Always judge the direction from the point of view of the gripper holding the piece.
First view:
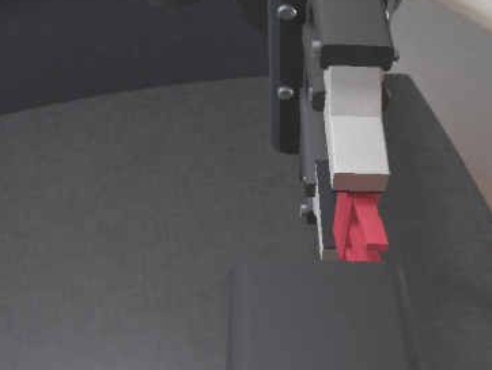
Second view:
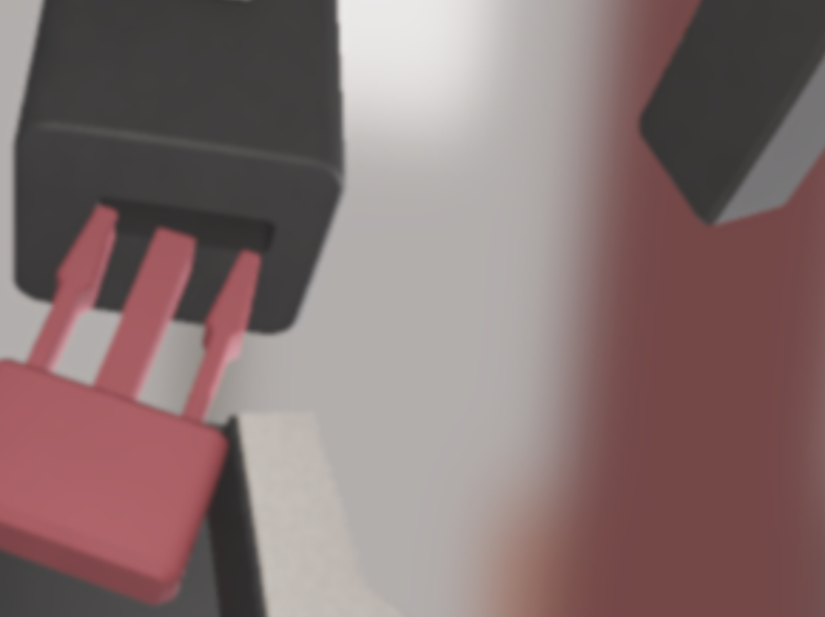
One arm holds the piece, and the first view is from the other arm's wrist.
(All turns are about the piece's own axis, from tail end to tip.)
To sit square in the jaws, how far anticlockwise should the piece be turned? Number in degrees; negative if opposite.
-4

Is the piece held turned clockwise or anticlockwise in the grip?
Anticlockwise

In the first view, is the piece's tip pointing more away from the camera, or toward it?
Toward
